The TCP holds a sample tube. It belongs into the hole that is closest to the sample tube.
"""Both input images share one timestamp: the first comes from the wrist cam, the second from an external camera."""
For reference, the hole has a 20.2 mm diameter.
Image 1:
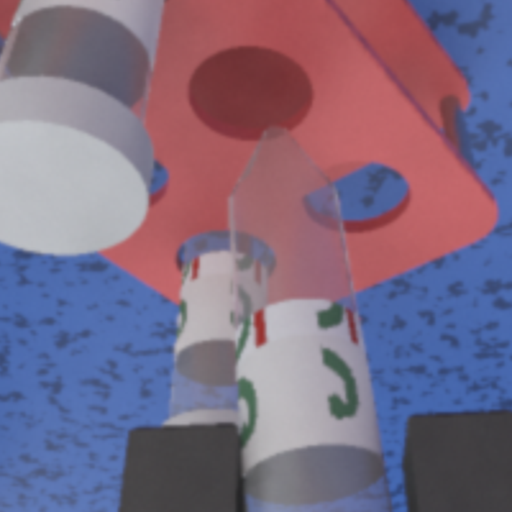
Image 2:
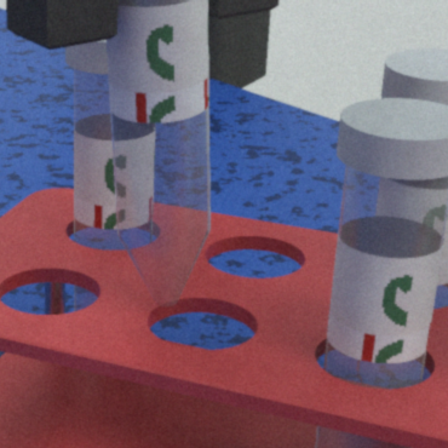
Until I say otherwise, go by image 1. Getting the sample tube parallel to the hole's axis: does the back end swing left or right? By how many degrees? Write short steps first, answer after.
Tip at (275, 135)
50 mm back along its center line: (307, 414)
If it were straight, that would be at (275, 416)
The difference has a component of 31.5 px right
At about 8.08 px/mm, that's 31.5 / 8.08 = 3.9 mm
Its back end leans asin(3.9 / 50) = 4° that way, so its tip points left
Answer: left, 4°
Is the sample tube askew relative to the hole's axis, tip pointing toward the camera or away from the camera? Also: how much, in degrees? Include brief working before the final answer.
If it were straight, the sample tube would be seen about 44° from end-on
It's seen about 44° from end-on
Its back end leans 44 - 44 = 0°
Answer: 0°
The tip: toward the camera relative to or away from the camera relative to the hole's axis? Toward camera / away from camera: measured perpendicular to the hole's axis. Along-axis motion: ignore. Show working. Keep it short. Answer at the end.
Image 1: tip at (275, 135), hole at (250, 96)
Image 2: tip at (166, 301), hole at (202, 322)
Let g be the gap along the axis, d the offset away from image 1's camera, and s the offset to the right in image 1
s ≈ 4.1 mm
In image 1 it looks 6.3 mm out along the axis: 0.66 g + 0.75 d - 0.02 s = 6.3
In image 2 it looks 3.6 mm out along the axis: 0.88 g + 0.4 d - 0.26 s = 3.6
Solving: g = 2.4 mm, d = 6.4 mm
Answer: away
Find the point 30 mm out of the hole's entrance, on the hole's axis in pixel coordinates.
(246, 242)
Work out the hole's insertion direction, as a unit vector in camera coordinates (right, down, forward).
[-0.04, -0.74, 0.67]
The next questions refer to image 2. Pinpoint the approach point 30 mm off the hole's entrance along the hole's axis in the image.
(210, 169)
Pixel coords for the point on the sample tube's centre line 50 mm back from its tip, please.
(157, 39)
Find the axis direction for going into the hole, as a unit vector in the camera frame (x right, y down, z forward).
[0.02, 0.88, 0.48]
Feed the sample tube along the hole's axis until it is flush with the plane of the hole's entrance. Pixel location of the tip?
(165, 313)
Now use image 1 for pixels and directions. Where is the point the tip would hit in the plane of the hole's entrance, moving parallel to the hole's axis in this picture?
(275, 124)
